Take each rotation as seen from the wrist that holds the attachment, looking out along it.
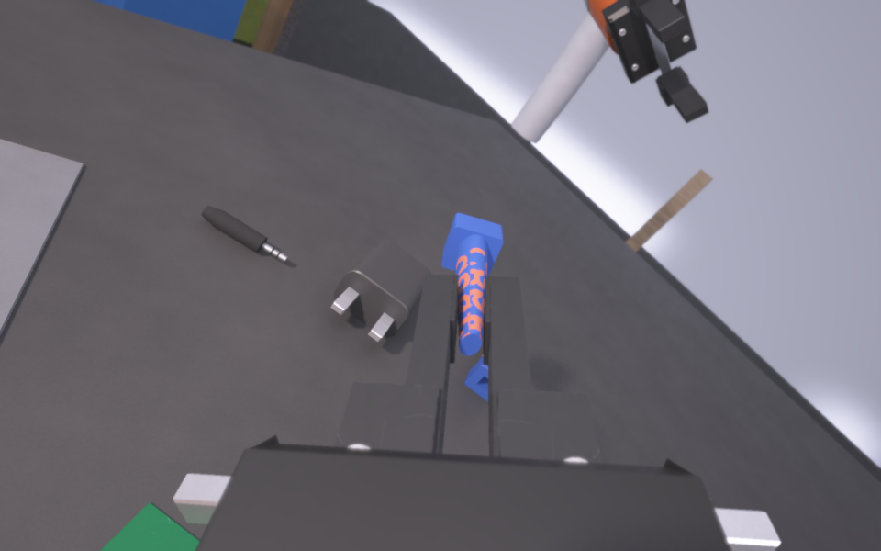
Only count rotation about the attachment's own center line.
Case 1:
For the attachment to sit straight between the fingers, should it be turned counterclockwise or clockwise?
counterclockwise
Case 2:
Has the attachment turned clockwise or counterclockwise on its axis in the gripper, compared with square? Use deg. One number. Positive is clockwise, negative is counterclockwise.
17
